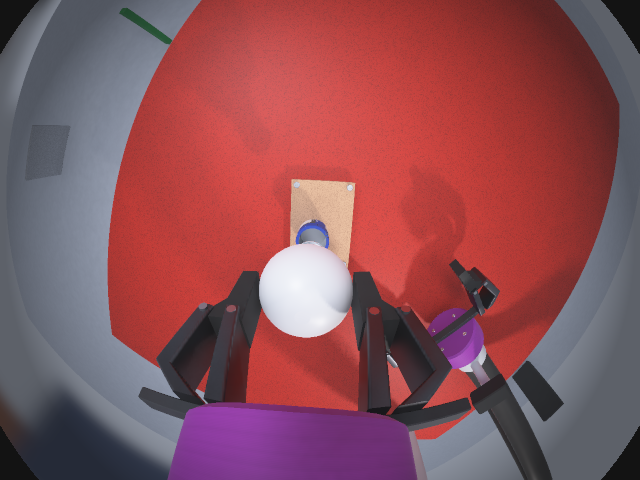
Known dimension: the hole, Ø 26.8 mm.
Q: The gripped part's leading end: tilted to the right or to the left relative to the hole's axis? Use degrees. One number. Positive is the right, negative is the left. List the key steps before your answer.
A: Leading end at [310, 255]
50 mm back along its center line: [306, 283]
If it were straight, that would be at [307, 284]
The difference has a component of 0.8 px to the left
At about 1.62 px/mm, that's 0.8 / 1.62 = 0.5 mm
Its rear end leans asin(0.5 / 50) = 1° that way, so its leading end points to the right
Final answer: 1

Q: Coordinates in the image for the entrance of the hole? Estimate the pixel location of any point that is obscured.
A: [312, 241]

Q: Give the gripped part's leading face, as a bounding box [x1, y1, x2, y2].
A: [296, 241, 324, 268]

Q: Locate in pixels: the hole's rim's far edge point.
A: [311, 254]

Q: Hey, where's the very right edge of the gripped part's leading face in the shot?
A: [324, 256]

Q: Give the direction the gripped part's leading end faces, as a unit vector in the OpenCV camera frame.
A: [0.01, -0.29, 0.96]

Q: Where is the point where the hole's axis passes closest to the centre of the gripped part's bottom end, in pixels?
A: [311, 255]

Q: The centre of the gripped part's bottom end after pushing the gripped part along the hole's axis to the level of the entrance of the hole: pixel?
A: [312, 241]
